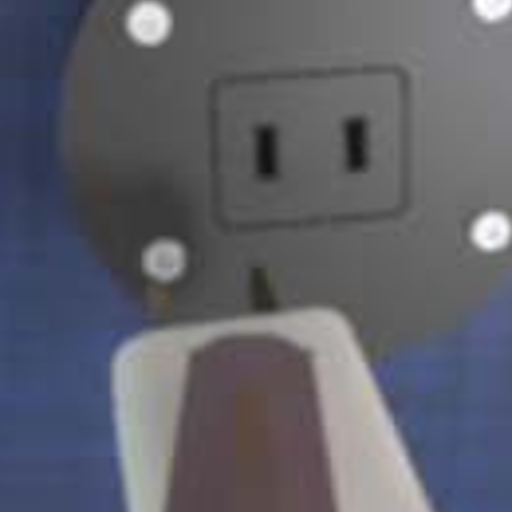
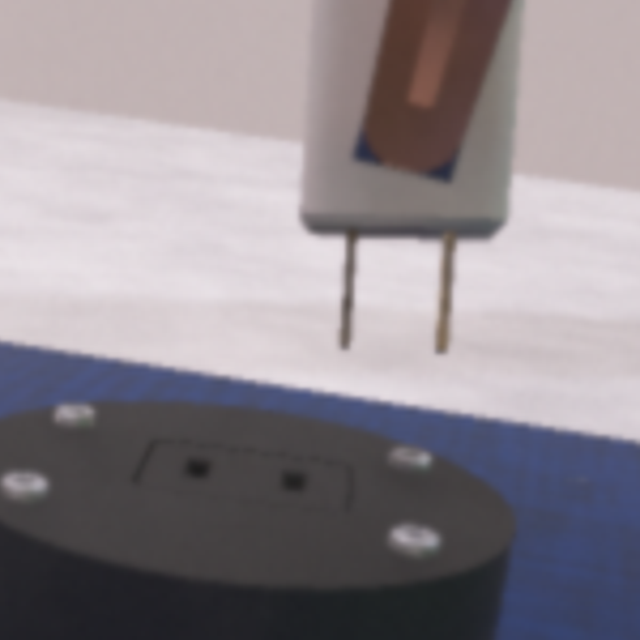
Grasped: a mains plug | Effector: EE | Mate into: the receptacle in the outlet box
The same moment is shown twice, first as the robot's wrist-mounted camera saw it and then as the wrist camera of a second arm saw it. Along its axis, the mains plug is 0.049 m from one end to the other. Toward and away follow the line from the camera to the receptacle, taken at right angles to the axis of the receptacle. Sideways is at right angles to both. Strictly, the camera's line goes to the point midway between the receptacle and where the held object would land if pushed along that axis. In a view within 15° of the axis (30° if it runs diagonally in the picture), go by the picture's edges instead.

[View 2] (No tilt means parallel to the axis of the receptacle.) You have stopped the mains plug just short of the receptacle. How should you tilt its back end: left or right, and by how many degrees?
Right, 4°
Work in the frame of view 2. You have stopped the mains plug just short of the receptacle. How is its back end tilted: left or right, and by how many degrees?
Left, 4°
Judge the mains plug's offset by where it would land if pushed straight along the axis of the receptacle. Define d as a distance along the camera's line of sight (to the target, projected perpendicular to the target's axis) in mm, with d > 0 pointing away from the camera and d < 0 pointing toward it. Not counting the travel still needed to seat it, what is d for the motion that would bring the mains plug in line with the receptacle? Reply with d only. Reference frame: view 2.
-12.4
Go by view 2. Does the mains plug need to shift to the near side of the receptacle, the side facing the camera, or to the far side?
near
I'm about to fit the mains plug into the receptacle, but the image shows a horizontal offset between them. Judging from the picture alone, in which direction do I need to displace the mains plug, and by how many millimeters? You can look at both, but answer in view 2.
Left, 16.8 mm.
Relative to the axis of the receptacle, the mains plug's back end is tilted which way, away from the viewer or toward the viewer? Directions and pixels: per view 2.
away
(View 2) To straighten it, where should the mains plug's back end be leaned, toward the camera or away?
It should be leaned toward the camera.
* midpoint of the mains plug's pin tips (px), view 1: (207, 290)
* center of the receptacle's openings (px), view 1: (311, 149)
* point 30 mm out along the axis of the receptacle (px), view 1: (360, 226)
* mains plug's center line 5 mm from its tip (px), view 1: (214, 315)
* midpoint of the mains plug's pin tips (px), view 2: (392, 351)
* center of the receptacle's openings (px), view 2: (246, 474)
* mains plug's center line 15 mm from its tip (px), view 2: (400, 238)
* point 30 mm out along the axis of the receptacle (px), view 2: (274, 247)
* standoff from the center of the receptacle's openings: 1.59 cm
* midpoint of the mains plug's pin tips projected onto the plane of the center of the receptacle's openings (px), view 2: (375, 464)
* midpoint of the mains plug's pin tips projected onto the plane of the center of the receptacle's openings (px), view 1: (196, 243)
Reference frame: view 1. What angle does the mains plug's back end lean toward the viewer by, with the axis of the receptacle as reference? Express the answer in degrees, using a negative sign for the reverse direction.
-15
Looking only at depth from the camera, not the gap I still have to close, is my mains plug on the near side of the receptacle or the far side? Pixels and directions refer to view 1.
It's on the far side.
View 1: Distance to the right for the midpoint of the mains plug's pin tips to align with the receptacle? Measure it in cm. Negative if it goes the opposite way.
1.99
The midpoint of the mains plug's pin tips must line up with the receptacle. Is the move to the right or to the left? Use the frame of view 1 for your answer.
right
